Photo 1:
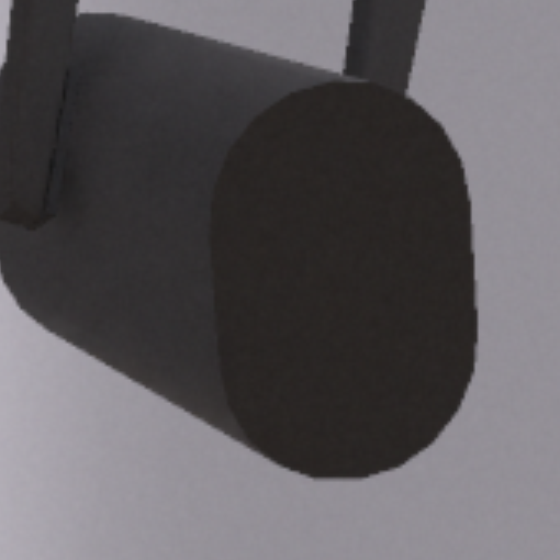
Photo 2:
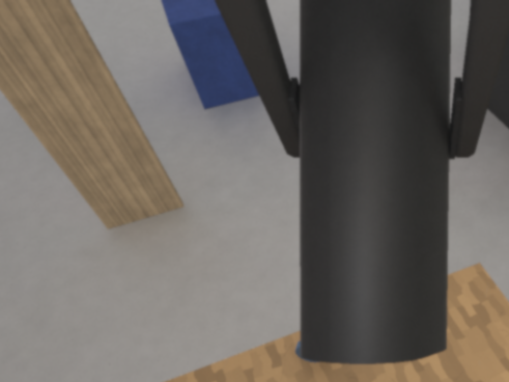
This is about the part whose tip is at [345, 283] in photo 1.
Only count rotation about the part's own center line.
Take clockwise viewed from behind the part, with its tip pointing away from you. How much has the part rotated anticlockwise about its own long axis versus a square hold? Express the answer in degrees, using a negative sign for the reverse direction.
-23
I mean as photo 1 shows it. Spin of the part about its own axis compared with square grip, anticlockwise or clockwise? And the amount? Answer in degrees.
Anticlockwise, 23°
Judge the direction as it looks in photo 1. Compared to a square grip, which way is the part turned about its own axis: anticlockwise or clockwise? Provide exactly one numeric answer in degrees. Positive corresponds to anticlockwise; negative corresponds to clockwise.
23
